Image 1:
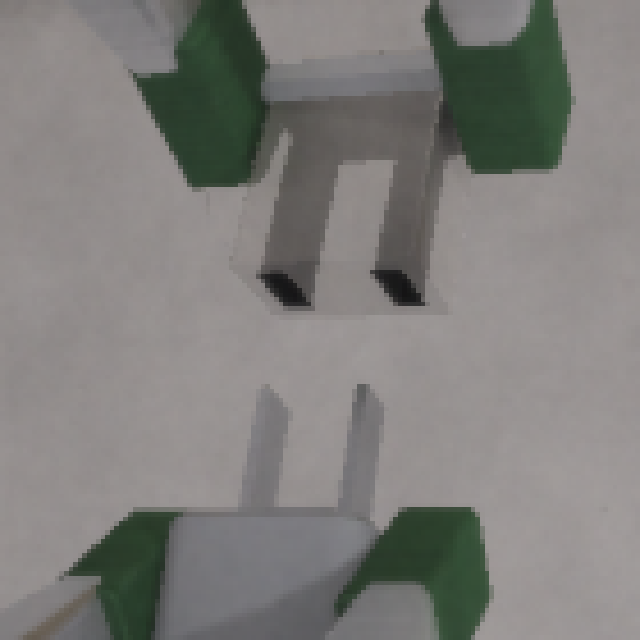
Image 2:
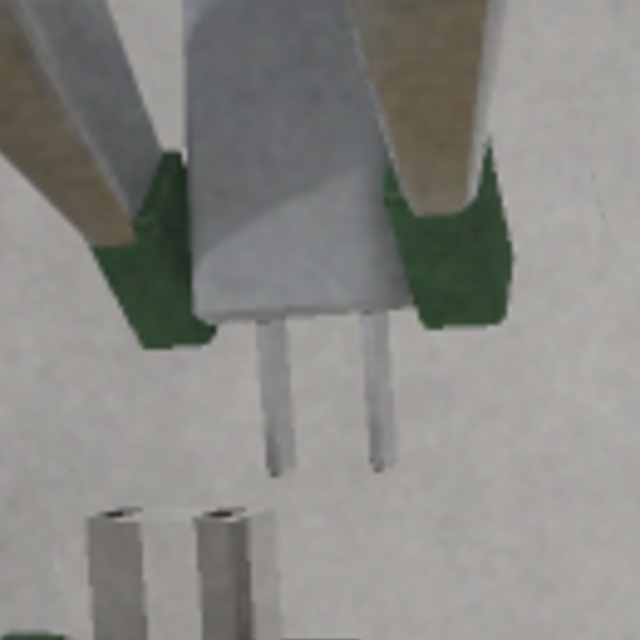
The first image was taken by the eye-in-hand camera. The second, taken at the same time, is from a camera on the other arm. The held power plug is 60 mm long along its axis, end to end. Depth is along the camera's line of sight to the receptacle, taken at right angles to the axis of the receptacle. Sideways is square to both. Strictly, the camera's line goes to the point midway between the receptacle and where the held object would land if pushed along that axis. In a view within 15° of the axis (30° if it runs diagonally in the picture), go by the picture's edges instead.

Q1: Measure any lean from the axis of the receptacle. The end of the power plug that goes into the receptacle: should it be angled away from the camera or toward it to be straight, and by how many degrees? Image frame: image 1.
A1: Toward the camera, 5.1°
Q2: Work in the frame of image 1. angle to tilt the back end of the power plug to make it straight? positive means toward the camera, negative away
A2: -5.1°
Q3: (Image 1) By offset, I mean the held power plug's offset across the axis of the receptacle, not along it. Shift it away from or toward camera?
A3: Toward
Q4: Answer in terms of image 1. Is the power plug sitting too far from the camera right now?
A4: Yes
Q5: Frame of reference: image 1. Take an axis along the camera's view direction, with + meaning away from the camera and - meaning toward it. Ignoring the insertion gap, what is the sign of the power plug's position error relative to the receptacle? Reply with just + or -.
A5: +
